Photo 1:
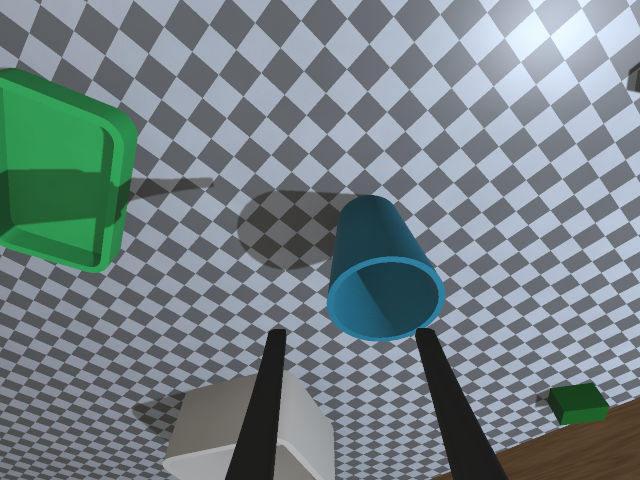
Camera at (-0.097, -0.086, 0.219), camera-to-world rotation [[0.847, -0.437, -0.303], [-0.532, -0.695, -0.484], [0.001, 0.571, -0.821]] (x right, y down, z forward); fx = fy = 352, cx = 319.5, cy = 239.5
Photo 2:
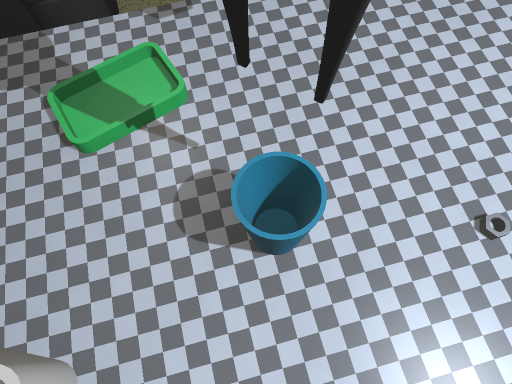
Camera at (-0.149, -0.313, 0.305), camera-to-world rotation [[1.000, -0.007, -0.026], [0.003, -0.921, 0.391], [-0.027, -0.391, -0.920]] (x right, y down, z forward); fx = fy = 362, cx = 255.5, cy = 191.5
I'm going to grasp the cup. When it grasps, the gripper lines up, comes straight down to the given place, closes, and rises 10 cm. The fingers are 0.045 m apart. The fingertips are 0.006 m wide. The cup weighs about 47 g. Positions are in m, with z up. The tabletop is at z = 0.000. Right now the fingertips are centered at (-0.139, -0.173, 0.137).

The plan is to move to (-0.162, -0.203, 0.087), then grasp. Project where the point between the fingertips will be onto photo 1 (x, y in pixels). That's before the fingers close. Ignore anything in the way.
(333, 304)

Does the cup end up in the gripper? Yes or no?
No
